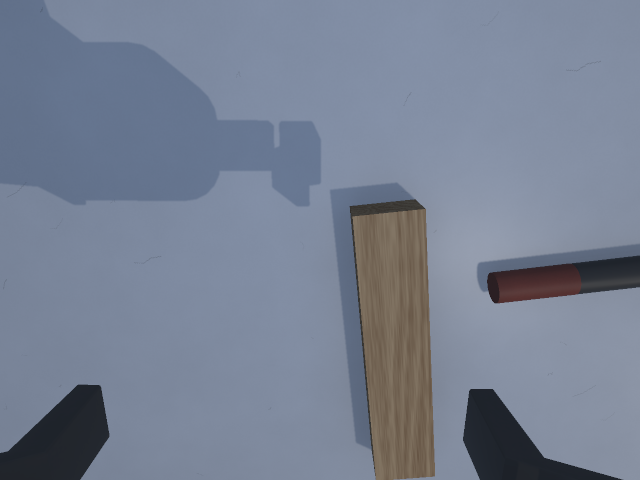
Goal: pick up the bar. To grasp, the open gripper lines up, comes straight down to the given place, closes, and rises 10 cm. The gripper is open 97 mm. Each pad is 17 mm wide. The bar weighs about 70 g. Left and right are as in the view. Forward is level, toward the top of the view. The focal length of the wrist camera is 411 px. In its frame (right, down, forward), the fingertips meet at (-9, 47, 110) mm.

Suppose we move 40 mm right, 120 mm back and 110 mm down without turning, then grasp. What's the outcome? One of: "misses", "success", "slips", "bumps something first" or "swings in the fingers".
success

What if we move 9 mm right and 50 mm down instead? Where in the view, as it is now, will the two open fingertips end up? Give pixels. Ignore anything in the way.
(193, 322) and (445, 324)

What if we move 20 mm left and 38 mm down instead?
(103, 338) and (374, 341)

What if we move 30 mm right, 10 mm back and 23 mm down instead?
(234, 390) and (530, 393)

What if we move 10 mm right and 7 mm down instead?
(152, 395) and (493, 399)
